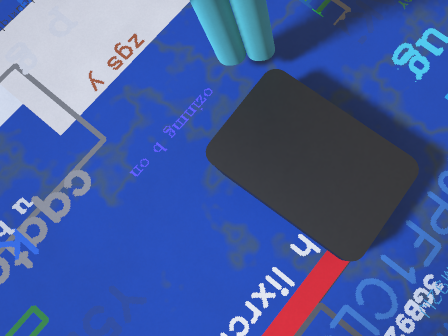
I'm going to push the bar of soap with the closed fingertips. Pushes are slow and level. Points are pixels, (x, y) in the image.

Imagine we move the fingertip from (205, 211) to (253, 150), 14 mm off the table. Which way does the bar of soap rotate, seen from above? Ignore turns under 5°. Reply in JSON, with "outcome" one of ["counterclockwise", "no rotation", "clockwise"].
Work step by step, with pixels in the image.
In the image, it goes mostly up.
The center of mass is at (311, 166).
The push's line passes left of the center of mass.
Pushing up, left of the center of mass, turns it clockwise.
Answer: {"outcome": "clockwise"}
